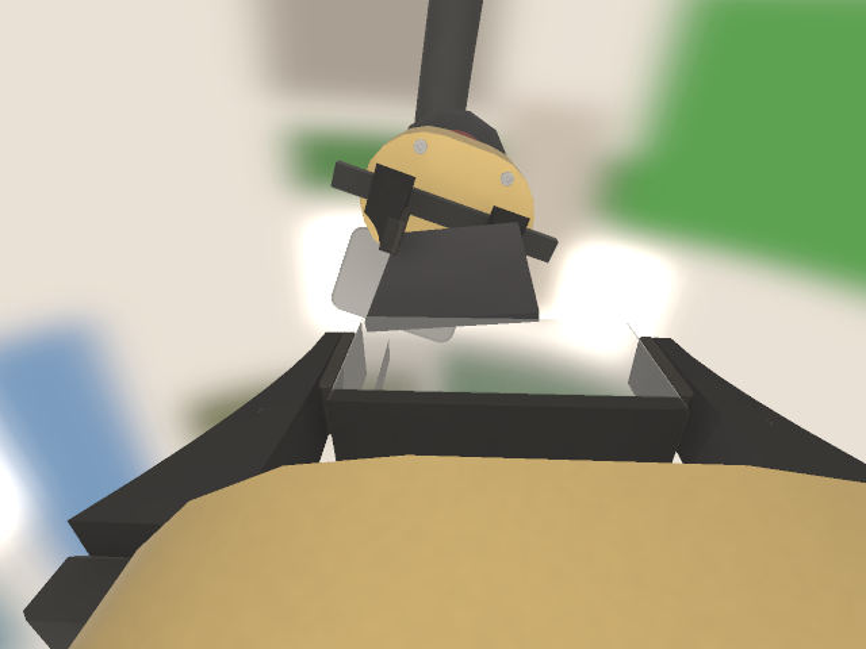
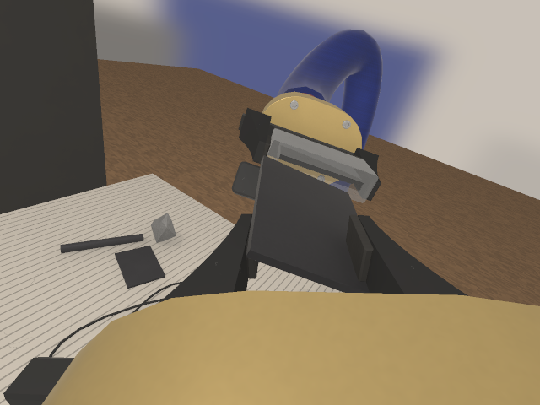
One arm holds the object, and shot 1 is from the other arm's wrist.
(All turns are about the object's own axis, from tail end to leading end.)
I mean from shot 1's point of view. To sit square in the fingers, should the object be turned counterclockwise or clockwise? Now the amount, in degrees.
25° clockwise
